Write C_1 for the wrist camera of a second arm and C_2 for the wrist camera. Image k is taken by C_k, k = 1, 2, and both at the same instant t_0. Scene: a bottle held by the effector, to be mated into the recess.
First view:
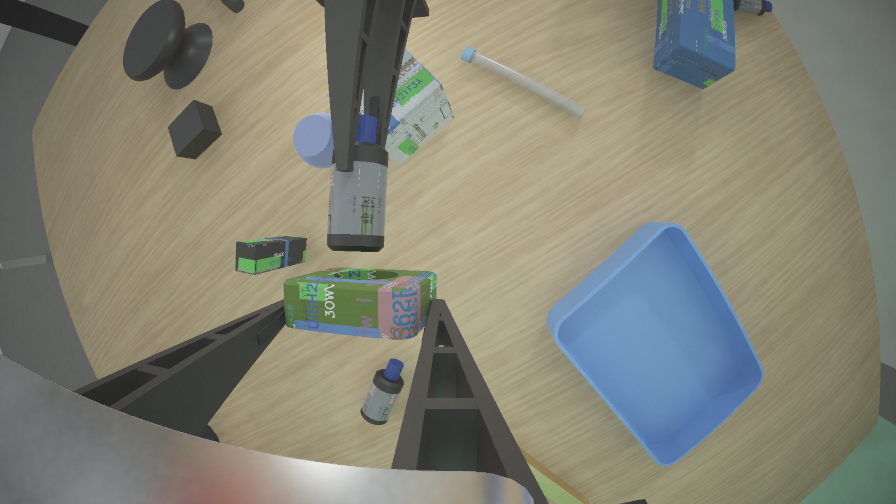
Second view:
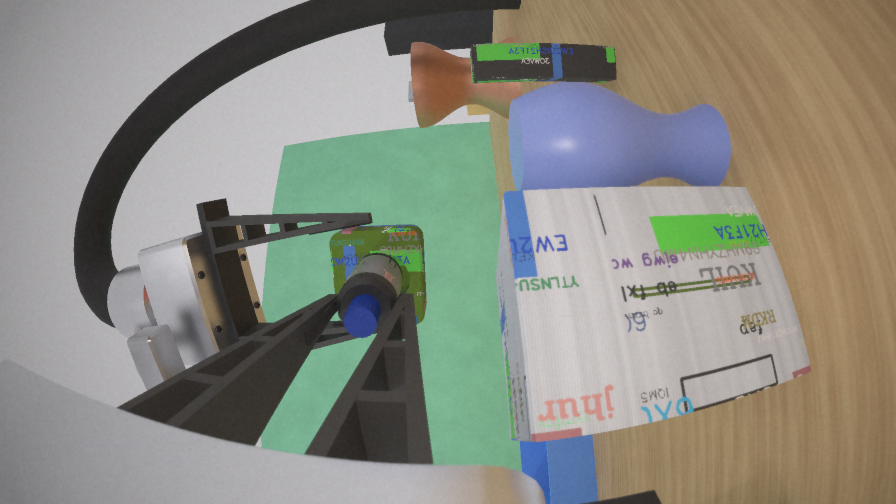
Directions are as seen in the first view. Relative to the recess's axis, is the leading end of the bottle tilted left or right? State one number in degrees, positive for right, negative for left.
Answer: -2
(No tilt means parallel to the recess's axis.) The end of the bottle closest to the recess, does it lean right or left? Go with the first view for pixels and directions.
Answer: It leans left.
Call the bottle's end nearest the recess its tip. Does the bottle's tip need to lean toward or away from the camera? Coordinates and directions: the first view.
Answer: It needs to lean away from the camera.
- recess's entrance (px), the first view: (366, 274)
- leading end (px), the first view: (355, 251)
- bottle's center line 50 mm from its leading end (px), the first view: (363, 124)
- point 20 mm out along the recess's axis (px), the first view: (366, 221)
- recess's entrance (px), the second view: (383, 279)
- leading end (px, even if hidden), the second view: (378, 275)
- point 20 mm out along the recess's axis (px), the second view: (374, 293)
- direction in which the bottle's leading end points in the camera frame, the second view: [-0.08, -0.24, 0.97]
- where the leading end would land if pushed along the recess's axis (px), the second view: (382, 269)
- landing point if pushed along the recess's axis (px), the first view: (355, 274)
